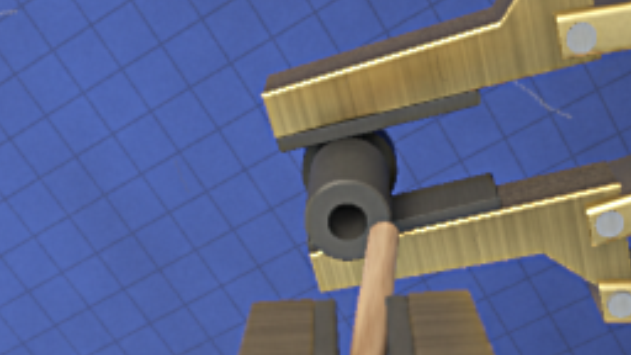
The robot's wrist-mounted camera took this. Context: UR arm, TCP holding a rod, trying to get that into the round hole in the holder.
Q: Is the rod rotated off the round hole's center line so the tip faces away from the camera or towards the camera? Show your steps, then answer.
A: Tip at (384, 235)
30 mm back along its center line: (369, 345)
If it were straight, that would be at (388, 337)
The difference has a component of 8.5 px away from the camera
At about 7.62 px/mm, that's 8.5 / 7.62 = 1.1 mm
Its back end leans asin(1.1 / 30) = 2° that way, so its tip points towards the camera
So: towards

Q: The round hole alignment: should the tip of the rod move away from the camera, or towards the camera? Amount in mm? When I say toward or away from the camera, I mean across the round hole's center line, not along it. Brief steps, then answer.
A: Tip at (384, 235), round hole at (347, 222)
Gap along the axis ≈ 8.4 mm
Pushed straight in, it lands at (383, 212)
Its miss has a component of 9.2 px towards the camera
Scale that way ≈ 6.32 px/mm
Offset = 9.2 / 6.32 = 1.5 mm
So: 1.5 mm away

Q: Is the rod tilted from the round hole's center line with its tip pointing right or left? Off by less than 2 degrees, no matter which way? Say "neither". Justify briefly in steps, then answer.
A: Tip at (384, 235)
30 mm back along its center line: (369, 345)
If it were straight, that would be at (388, 337)
The difference has a component of 18.6 px left
At about 8.68 px/mm, that's 18.6 / 8.68 = 2.1 mm
Its back end leans asin(2.1 / 30) = 4° that way, so its tip points right
So: right
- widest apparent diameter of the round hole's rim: 40 px
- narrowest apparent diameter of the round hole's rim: 37 px
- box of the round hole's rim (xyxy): [327, 203, 367, 240]
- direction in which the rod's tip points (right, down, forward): [0.07, -0.49, 0.87]
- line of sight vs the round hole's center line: 22 degrees
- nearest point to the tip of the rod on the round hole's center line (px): (346, 244)
